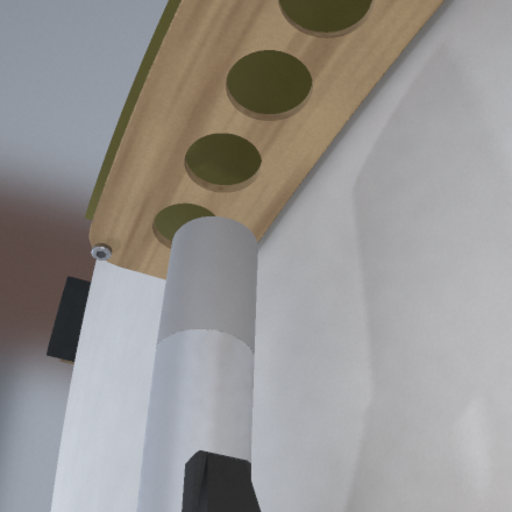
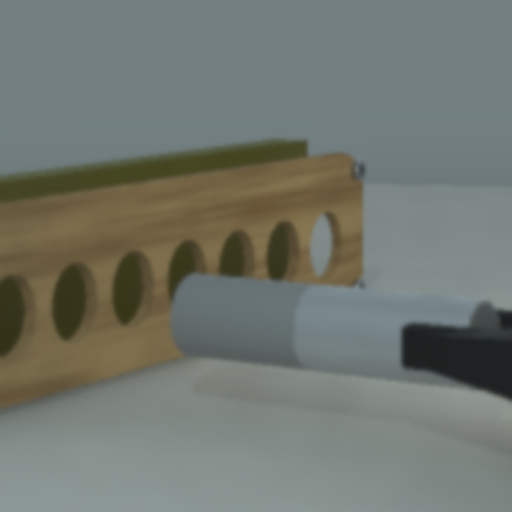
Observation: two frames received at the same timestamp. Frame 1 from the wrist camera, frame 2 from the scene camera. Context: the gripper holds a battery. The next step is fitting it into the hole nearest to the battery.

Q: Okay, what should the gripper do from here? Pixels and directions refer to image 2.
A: It's lined up and straight, so push it straight in.
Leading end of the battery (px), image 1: [215, 246]
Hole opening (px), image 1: [223, 164]
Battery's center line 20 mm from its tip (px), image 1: [208, 319]
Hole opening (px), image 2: [75, 302]
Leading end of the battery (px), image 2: [190, 314]
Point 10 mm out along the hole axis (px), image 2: [111, 306]
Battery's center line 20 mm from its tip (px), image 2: [273, 323]
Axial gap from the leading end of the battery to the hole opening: 30.2 mm
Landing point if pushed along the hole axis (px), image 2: [76, 303]
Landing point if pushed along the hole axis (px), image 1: [224, 163]
